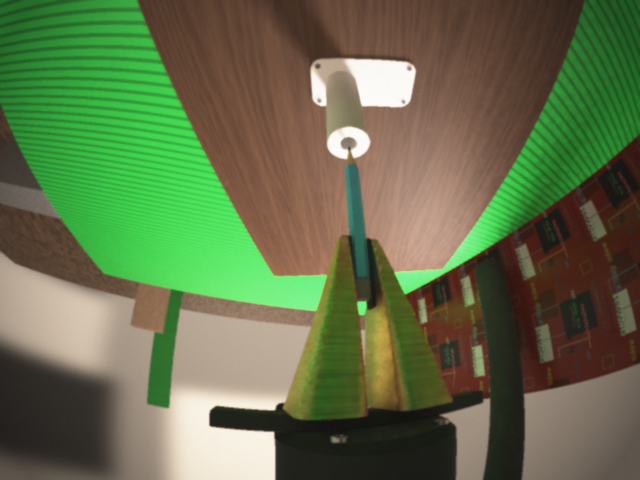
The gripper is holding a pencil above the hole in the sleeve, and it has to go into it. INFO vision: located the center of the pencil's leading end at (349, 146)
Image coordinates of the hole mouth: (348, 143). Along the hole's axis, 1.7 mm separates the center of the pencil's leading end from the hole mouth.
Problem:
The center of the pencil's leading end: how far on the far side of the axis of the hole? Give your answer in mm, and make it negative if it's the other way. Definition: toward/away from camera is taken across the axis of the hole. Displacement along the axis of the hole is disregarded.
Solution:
0.9
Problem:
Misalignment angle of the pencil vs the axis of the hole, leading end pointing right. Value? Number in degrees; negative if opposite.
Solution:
0
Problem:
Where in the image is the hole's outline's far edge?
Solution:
(349, 149)
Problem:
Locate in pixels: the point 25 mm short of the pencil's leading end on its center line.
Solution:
(352, 178)
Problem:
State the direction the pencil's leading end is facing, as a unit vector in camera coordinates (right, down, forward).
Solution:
[0.00, -0.87, 0.50]
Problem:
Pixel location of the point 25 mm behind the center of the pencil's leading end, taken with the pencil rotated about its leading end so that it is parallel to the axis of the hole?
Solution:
(352, 178)
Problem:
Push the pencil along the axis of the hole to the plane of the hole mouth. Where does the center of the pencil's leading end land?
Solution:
(348, 144)
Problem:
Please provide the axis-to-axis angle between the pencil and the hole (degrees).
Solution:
0
